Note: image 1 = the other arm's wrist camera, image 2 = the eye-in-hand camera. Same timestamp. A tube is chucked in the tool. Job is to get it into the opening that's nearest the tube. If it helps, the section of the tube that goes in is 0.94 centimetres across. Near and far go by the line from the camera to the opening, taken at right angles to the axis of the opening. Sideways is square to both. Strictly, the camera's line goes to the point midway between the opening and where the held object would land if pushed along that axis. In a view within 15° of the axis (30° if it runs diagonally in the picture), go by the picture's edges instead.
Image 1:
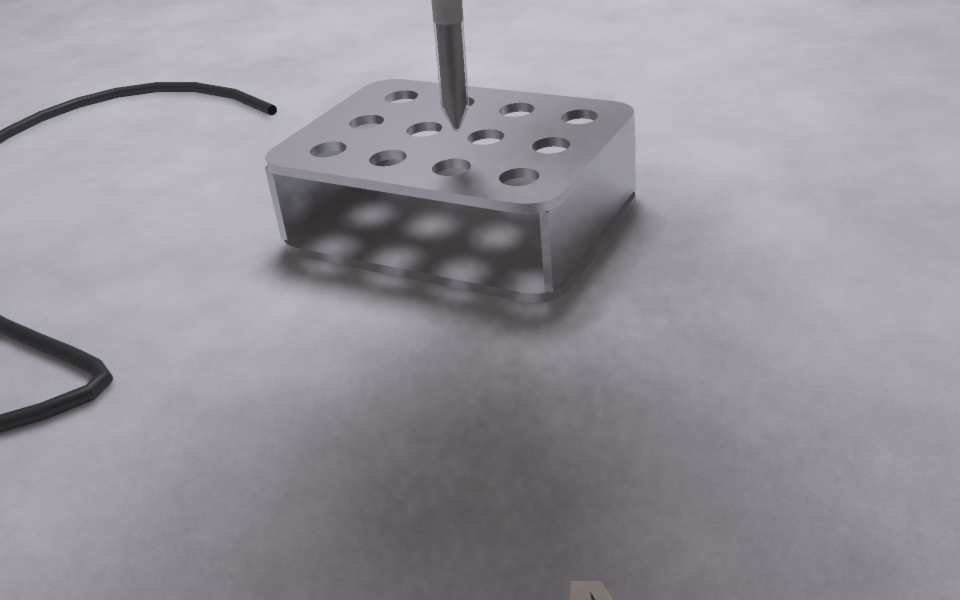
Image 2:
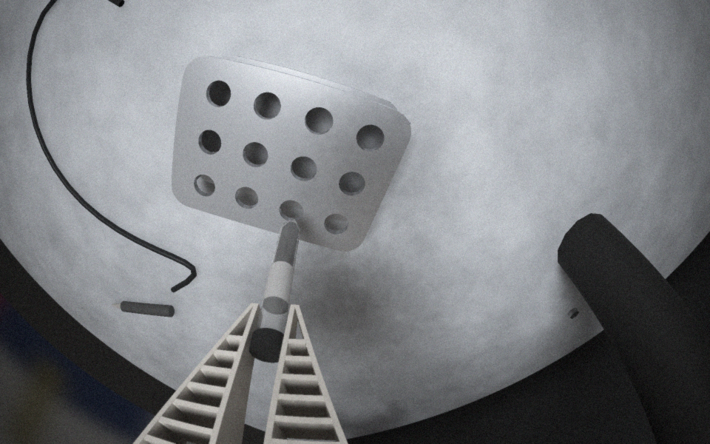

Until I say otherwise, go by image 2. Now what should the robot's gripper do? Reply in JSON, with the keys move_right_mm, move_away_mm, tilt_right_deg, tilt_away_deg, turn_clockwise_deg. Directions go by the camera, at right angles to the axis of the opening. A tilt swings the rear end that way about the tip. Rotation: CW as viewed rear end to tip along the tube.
{"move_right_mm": -2.1, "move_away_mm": 2.7, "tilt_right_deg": -2, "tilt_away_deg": 1, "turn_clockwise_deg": 0}
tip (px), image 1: (456, 130)
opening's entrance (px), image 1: (451, 167)
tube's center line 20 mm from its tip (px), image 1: (452, 72)
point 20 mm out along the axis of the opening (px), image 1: (444, 111)
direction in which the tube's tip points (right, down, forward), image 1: [0.06, 0.84, 0.55]
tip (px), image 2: (292, 220)
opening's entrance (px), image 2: (291, 211)
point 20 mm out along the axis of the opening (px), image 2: (284, 231)
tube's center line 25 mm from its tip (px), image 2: (285, 251)
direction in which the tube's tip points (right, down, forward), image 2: [-0.05, -0.54, 0.84]
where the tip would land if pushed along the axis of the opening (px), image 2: (296, 208)
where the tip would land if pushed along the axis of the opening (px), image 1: (460, 164)
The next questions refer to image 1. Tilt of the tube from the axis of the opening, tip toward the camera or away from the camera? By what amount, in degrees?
0 deg
